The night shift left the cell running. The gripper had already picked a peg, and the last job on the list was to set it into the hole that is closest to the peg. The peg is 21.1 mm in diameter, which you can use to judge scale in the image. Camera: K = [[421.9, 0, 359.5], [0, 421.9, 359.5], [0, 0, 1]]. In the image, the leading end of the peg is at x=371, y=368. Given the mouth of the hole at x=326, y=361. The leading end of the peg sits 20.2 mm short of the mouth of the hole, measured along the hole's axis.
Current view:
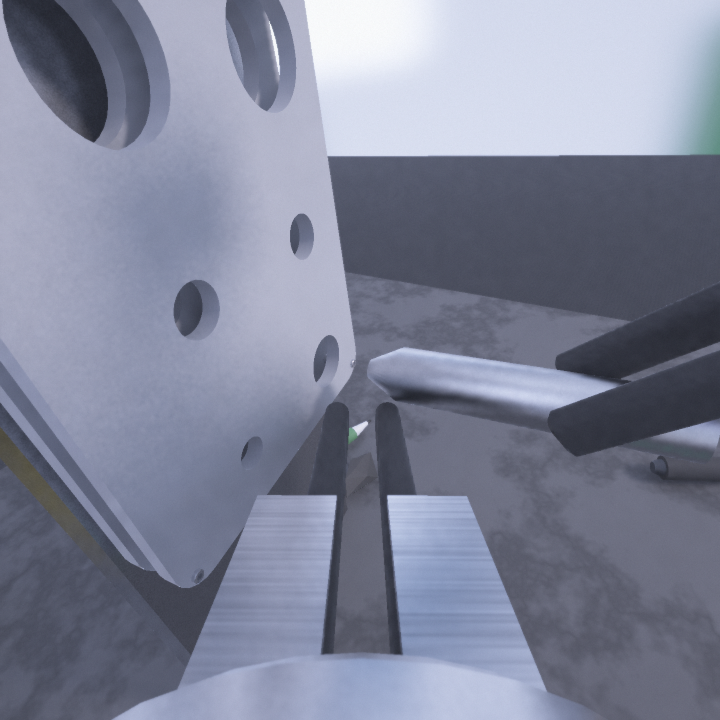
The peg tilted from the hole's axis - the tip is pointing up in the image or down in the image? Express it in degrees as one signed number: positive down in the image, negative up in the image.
-0.4
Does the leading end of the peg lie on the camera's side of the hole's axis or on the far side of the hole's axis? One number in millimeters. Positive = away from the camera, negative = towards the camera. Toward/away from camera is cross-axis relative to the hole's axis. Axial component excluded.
-0.1
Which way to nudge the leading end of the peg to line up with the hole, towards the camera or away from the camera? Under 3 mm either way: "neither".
neither
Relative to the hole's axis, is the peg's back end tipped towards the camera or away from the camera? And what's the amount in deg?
Towards, 1.0°
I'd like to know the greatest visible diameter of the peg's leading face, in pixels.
20 px
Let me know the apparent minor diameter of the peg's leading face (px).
8 px
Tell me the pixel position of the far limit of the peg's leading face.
x=374, y=369
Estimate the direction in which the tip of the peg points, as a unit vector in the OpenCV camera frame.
[-0.90, -0.15, 0.41]
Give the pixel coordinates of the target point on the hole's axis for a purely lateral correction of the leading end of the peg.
x=371, y=368
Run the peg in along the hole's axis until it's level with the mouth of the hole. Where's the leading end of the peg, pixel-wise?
x=326, y=361
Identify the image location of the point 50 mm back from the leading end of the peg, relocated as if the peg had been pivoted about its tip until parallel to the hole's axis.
x=501, y=391
